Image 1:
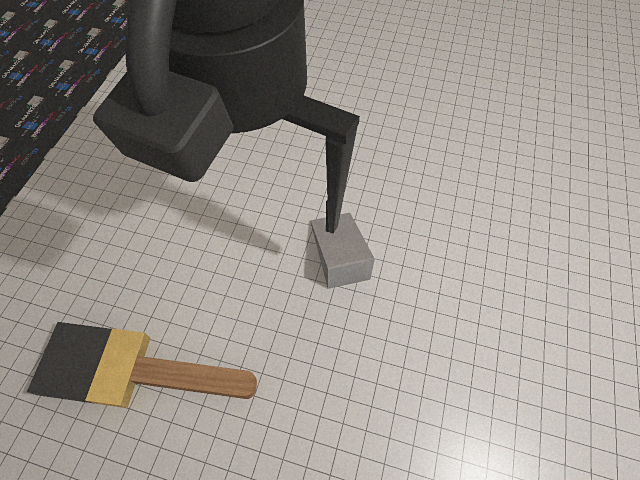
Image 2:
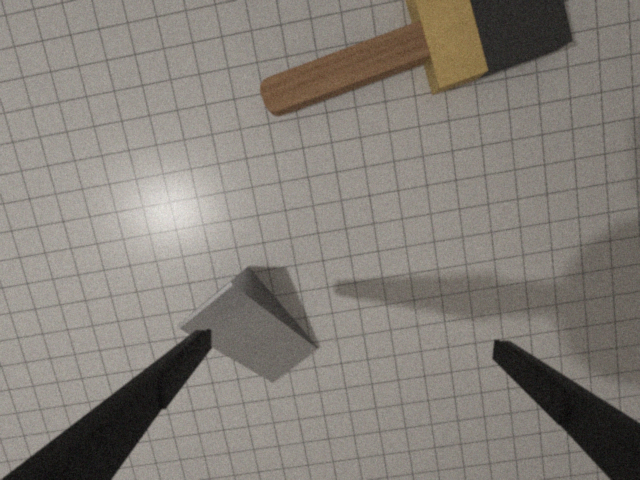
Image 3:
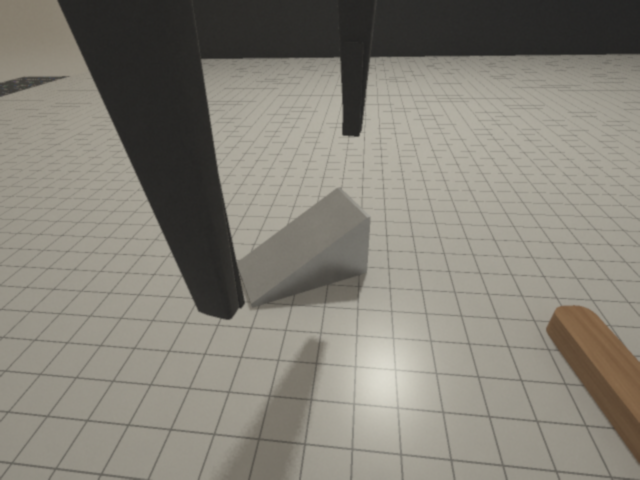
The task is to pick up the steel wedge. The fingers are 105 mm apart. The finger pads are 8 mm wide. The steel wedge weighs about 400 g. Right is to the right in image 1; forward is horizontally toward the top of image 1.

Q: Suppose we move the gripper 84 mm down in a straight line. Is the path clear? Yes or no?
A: No
